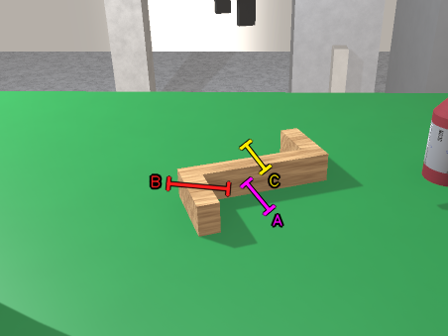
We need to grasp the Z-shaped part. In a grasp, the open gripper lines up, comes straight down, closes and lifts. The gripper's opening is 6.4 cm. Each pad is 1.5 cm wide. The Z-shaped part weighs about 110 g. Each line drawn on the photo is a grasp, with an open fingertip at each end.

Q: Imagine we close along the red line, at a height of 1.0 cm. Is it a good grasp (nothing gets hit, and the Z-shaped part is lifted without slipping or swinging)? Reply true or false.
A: false
